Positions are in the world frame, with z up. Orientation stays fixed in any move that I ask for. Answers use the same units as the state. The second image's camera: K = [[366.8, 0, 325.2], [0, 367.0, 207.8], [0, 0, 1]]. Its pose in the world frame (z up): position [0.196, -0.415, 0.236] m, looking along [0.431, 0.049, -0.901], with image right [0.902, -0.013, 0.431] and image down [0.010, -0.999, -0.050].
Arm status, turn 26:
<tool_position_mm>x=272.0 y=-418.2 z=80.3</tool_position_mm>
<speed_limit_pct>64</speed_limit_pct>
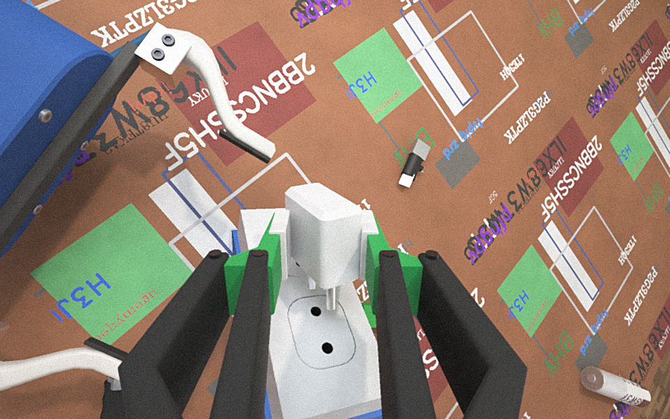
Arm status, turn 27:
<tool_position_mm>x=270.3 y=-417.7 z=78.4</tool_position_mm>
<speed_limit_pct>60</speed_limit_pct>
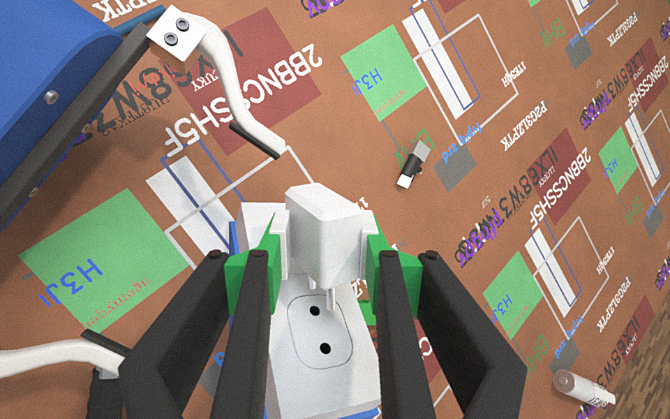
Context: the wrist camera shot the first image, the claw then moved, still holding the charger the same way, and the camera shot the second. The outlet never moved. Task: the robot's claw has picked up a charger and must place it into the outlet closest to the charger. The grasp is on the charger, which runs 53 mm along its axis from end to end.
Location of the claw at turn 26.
x=272.0 y=-418.2 z=80.3
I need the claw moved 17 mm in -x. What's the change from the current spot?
x=-17.0 y=0.0 z=0.0
